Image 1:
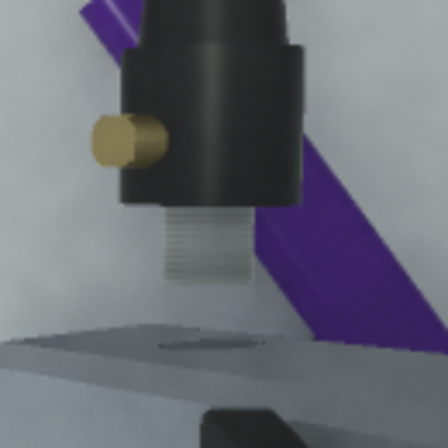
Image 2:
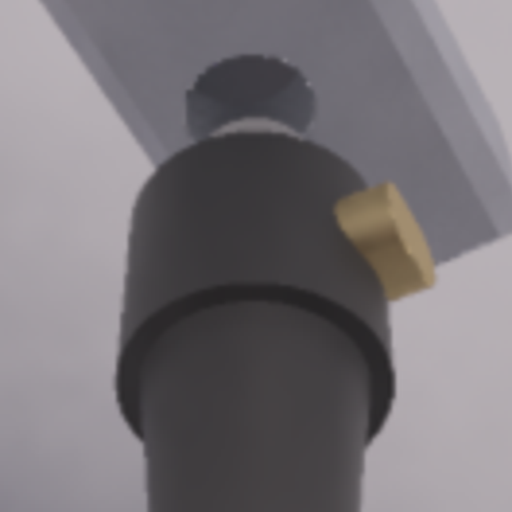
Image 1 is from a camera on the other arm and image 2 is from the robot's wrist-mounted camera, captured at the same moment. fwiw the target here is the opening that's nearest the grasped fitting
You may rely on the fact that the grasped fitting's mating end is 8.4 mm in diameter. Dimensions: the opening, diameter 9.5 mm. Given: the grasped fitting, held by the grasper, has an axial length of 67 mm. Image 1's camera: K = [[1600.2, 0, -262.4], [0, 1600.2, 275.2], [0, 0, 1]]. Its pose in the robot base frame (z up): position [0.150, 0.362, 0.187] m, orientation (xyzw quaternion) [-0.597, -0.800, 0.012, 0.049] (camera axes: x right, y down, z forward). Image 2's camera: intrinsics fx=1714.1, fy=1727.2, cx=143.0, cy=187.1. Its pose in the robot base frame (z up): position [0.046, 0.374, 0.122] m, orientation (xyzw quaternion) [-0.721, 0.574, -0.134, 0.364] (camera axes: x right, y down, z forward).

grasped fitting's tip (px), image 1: (207, 283)
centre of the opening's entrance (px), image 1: (211, 343)
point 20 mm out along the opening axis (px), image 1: (199, 135)
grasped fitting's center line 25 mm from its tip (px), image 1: (212, 21)
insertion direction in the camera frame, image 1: [0.08, 0.99, 0.06]
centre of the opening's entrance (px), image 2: (249, 111)
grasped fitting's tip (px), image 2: (255, 165)
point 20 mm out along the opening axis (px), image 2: (271, 293)
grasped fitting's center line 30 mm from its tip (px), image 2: (253, 485)
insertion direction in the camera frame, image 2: [-0.02, -0.61, 0.79]
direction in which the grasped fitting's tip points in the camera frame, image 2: [0.05, -0.61, 0.79]
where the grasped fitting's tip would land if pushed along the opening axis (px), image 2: (249, 117)
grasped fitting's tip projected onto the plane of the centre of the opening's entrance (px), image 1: (210, 342)
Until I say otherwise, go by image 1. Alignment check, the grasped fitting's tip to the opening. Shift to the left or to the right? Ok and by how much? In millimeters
right, 0.1 mm
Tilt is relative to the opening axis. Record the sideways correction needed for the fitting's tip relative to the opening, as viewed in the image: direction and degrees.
Right, 4°
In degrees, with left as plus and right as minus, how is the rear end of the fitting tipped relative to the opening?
-4°
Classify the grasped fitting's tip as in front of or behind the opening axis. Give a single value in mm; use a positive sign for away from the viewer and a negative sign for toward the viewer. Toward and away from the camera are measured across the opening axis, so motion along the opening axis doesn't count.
0.5
